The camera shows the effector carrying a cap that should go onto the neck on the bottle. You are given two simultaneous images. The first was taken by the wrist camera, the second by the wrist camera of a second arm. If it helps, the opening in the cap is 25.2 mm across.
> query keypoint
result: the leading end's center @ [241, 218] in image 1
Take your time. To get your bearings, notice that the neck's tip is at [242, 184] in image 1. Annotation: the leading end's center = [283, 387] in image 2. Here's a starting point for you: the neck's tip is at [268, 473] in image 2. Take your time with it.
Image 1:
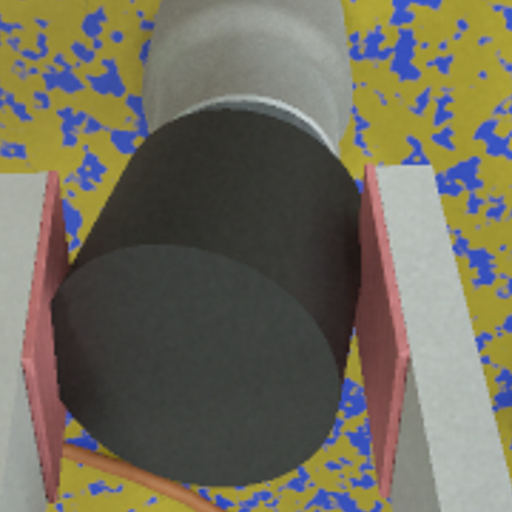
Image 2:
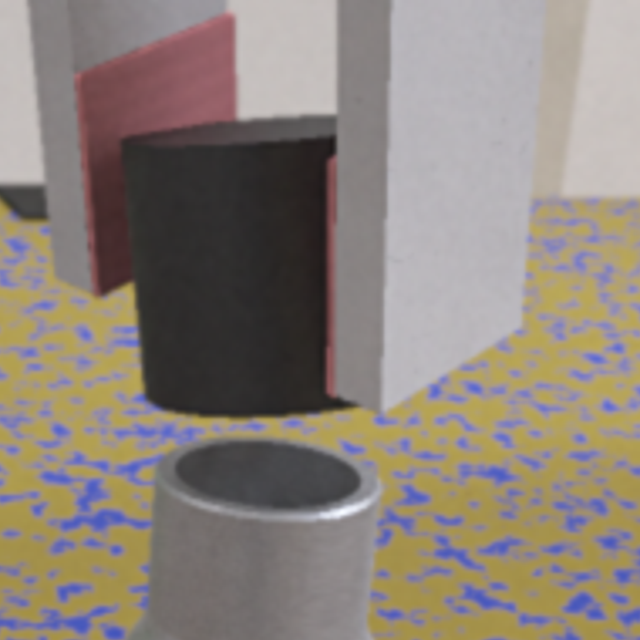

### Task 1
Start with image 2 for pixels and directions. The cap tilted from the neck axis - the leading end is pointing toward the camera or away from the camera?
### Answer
Toward
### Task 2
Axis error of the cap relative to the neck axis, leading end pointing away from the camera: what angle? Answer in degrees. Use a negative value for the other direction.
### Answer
-6
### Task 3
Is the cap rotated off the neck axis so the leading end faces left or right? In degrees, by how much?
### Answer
Right, 8°
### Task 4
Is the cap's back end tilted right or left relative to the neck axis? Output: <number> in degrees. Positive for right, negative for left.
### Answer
-8
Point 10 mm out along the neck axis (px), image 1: [240, 231]
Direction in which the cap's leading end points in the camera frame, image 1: [0.24, -0.41, 0.88]
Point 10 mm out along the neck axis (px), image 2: [275, 381]
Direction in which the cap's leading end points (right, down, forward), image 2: [0.07, 0.92, 0.39]
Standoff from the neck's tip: 9.3 mm
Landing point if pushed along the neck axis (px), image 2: [276, 471]
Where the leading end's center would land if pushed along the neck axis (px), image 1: [243, 176]
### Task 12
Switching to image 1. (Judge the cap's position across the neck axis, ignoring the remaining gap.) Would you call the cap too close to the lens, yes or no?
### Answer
Yes
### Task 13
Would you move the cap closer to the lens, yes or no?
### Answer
No
